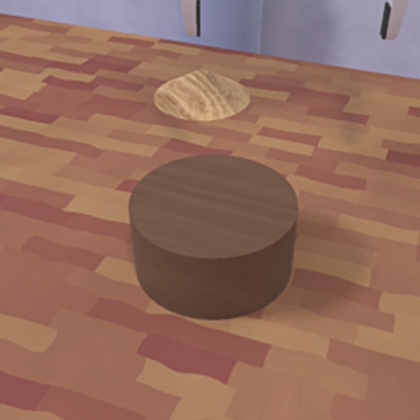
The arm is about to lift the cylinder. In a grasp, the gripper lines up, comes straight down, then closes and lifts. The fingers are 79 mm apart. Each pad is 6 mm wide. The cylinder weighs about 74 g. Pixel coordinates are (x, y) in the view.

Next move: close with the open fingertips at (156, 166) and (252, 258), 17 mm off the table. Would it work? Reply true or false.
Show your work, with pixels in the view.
Way in: a finger hits the cylinder at (261, 225).
Answer: false
